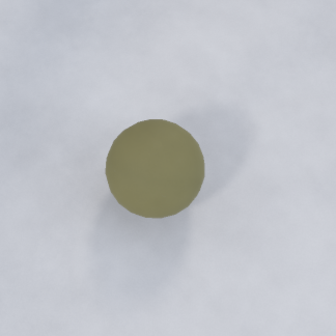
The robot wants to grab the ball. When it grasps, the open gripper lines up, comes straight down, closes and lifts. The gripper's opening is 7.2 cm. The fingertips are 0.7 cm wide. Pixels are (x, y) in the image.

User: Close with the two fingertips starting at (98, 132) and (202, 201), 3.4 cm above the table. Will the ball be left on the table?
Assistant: No.
